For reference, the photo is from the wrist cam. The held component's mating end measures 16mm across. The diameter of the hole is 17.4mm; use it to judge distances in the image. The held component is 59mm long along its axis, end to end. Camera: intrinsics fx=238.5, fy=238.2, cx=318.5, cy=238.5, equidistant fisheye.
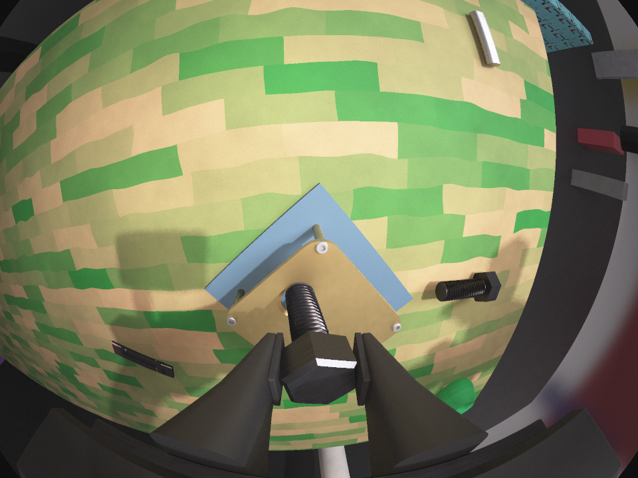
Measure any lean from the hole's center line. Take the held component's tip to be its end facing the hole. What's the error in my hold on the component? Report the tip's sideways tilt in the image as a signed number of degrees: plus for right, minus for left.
-6°
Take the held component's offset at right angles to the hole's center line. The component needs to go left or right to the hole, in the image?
Left
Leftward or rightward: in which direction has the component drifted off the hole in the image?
Rightward
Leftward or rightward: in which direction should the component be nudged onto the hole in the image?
Leftward
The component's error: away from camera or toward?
Toward the camera.
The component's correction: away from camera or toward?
Away from the camera.
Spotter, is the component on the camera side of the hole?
Yes
